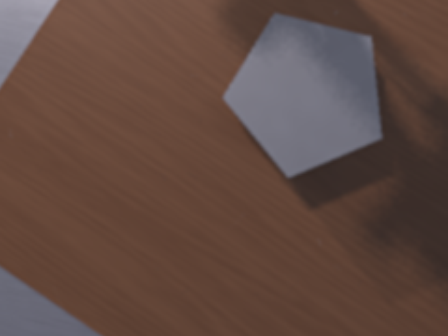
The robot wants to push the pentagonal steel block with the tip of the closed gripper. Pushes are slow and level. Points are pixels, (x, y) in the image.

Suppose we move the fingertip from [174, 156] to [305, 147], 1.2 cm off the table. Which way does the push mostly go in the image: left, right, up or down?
right

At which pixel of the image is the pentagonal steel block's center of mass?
[303, 90]

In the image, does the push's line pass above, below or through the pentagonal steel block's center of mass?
Below it

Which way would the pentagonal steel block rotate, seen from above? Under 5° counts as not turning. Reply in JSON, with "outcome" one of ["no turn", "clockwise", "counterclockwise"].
{"outcome": "counterclockwise"}
